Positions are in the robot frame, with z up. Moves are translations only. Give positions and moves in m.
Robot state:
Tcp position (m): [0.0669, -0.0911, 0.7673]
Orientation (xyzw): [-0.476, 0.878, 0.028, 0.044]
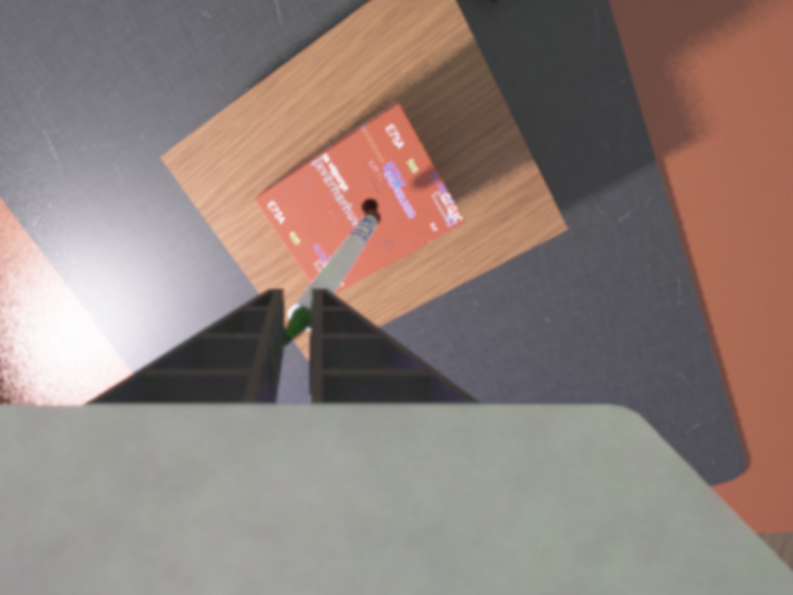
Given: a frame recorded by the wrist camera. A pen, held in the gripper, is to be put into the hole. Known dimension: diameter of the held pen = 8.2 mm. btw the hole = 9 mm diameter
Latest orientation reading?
[-0.476, 0.878, 0.028, 0.044]
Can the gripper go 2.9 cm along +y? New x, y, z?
[0.0669, -0.0621, 0.7673]
